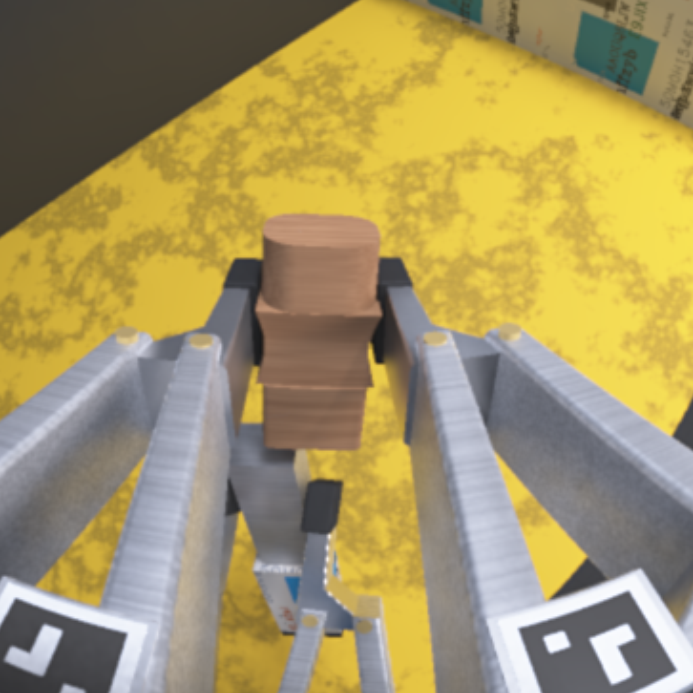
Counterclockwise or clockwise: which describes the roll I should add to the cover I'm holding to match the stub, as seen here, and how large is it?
Clockwise, 4°.
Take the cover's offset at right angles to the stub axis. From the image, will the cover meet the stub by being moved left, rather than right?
Yes
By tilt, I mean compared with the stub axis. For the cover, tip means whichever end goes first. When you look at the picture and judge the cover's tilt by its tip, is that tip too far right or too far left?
The tip is too far left.
